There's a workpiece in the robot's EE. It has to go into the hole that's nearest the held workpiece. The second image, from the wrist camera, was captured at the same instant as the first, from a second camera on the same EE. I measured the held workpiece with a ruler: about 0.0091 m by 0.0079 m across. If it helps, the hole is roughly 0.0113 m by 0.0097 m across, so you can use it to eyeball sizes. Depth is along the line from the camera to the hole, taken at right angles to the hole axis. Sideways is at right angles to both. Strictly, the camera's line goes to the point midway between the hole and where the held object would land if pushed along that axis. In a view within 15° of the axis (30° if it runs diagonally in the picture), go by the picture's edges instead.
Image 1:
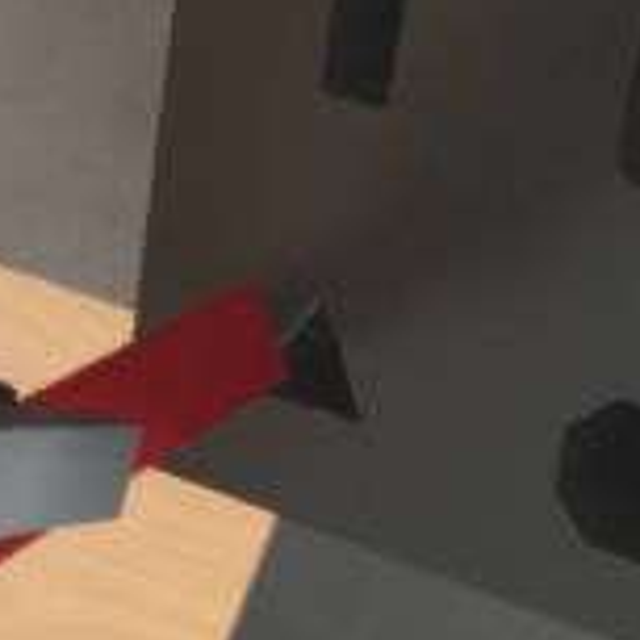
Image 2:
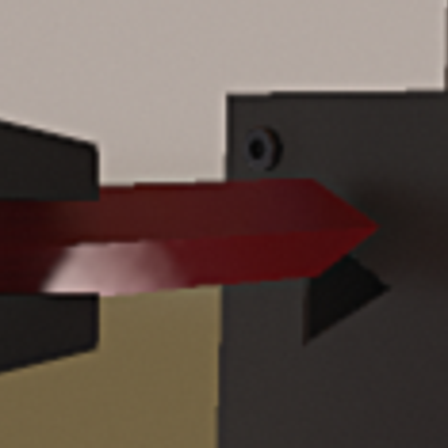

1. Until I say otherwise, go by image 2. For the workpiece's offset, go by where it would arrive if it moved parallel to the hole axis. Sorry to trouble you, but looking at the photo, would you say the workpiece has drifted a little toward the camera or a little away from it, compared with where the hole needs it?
toward
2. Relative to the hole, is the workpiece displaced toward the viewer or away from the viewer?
Toward the viewer
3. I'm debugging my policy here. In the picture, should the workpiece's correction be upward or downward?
Downward
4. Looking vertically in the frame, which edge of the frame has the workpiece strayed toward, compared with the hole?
The top edge
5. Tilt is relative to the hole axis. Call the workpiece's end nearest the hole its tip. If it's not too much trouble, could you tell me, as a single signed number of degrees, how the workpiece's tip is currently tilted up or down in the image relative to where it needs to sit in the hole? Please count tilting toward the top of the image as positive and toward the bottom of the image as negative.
+3°
